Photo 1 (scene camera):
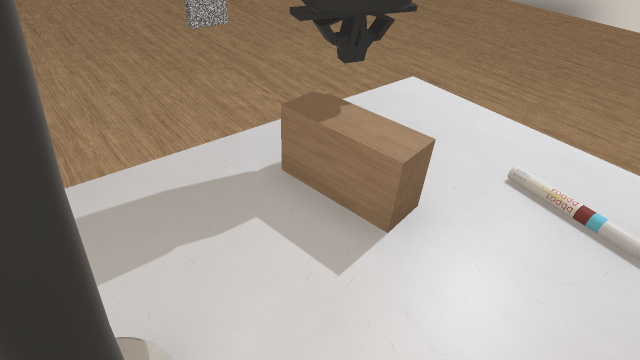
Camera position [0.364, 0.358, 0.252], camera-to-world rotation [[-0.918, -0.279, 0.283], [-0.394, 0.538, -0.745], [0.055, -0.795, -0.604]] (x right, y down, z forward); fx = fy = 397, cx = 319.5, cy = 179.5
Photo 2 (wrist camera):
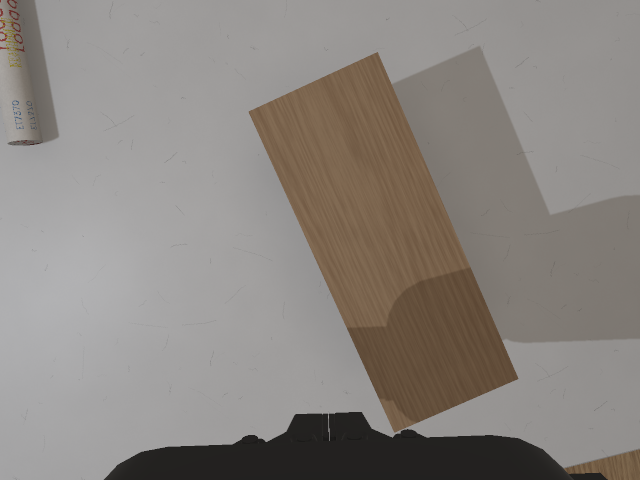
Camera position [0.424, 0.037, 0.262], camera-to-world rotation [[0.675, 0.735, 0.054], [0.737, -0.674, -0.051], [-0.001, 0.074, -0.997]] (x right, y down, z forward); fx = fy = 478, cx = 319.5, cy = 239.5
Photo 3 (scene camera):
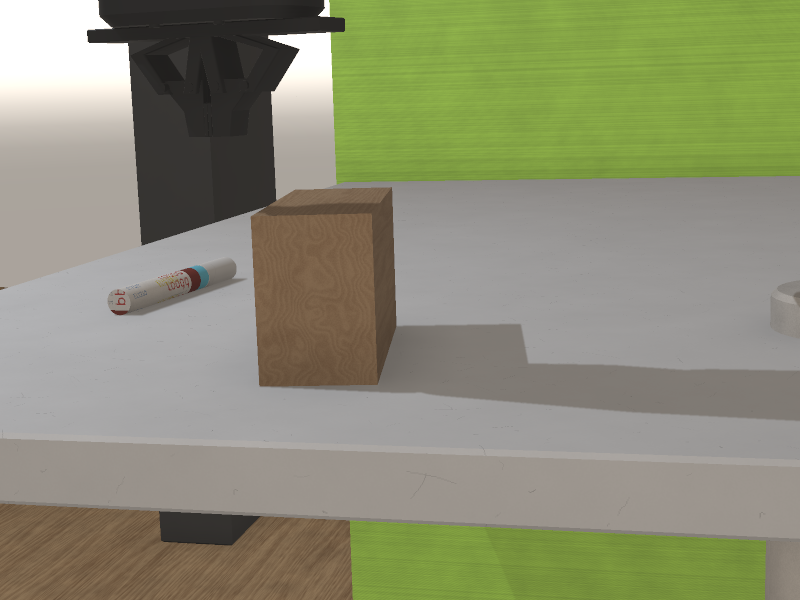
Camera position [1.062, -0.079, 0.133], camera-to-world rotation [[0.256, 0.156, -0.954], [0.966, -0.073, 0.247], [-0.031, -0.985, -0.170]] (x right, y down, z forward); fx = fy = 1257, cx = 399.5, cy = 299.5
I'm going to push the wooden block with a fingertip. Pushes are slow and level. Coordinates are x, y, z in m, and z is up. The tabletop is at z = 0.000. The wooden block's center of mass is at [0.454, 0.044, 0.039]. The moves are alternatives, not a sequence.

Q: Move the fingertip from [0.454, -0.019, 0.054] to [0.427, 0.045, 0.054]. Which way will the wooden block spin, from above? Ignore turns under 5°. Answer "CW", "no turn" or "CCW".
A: CW

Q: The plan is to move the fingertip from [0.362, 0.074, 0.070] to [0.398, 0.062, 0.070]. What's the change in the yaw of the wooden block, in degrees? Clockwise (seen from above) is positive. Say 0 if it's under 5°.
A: 0
